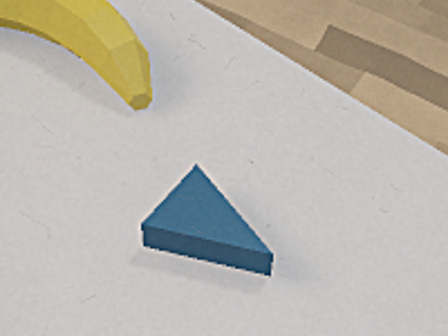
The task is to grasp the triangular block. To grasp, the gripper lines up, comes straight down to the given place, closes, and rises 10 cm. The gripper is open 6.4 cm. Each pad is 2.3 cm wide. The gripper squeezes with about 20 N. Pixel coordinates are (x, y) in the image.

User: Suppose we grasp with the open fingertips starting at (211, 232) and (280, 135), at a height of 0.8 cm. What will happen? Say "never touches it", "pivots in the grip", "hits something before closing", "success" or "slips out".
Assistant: hits something before closing
